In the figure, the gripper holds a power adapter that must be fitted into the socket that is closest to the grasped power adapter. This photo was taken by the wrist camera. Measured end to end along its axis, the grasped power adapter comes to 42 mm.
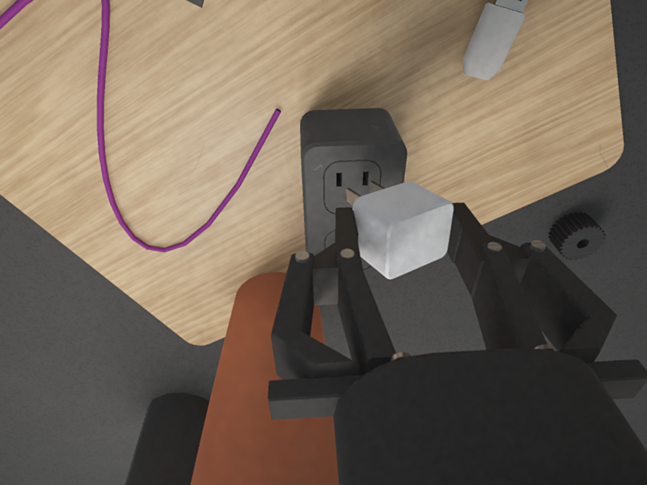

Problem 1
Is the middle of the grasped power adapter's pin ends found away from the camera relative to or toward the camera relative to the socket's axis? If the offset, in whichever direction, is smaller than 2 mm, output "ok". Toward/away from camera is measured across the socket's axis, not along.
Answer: ok
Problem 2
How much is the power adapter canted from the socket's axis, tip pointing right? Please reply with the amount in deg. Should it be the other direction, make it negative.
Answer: -28
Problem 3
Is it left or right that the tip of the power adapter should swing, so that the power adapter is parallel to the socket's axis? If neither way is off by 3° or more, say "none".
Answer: right
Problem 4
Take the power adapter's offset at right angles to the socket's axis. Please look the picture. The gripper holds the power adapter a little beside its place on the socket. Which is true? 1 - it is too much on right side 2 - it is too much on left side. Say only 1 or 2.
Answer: 1
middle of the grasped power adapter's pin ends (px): [358, 200]
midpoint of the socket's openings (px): [352, 188]
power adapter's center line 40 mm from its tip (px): [418, 239]
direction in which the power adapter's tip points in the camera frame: [-0.51, -0.45, 0.74]
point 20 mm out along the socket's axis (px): [356, 211]
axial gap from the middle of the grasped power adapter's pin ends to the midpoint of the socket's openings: 13.6 mm
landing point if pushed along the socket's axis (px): [355, 185]
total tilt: 28°
